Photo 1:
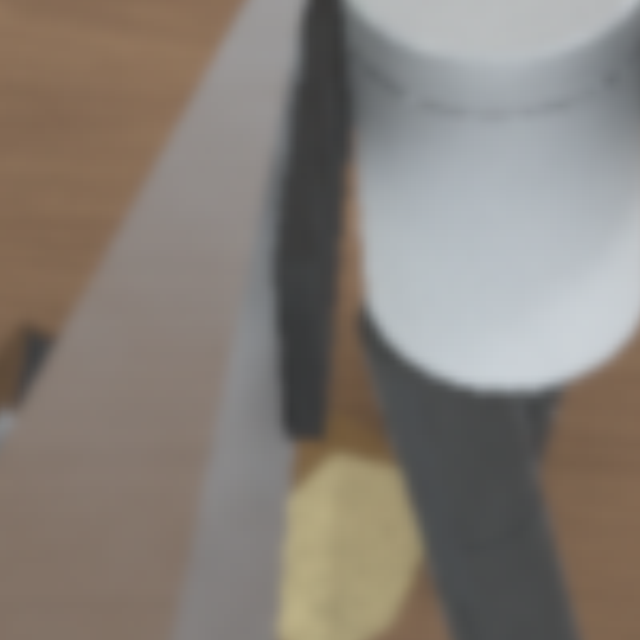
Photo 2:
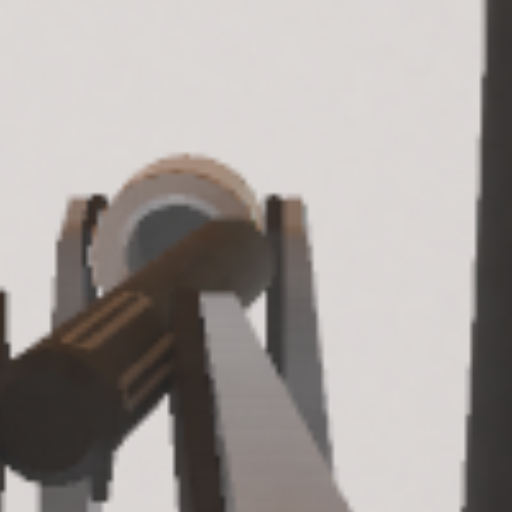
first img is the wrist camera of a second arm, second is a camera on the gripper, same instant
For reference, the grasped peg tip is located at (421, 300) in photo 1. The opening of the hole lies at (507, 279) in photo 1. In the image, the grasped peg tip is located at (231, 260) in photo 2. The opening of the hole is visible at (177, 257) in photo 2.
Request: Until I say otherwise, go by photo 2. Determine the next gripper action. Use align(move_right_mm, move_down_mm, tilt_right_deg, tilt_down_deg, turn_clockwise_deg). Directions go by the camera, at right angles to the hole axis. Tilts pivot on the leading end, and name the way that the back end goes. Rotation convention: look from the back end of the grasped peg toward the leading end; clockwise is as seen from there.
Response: align(-6.4, 0.1, 9, -2, 0)
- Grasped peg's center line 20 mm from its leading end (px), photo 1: (470, 477)
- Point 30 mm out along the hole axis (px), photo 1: (516, 533)
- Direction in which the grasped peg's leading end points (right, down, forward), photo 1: [-0.20, -0.83, -0.52]
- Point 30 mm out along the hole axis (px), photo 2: (165, 289)
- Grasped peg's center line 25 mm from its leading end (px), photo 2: (192, 294)
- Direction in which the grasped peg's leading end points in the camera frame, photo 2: [0.28, -0.04, 0.96]
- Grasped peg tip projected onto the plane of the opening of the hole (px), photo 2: (231, 258)
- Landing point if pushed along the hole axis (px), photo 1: (420, 281)

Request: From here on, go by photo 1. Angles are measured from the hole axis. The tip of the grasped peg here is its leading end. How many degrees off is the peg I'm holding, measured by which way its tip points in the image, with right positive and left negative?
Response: -9°

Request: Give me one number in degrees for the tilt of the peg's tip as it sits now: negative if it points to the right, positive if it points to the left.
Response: +9°

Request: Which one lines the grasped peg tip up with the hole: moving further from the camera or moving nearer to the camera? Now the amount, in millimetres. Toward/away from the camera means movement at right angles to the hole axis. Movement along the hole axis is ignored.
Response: 0.2 mm nearer
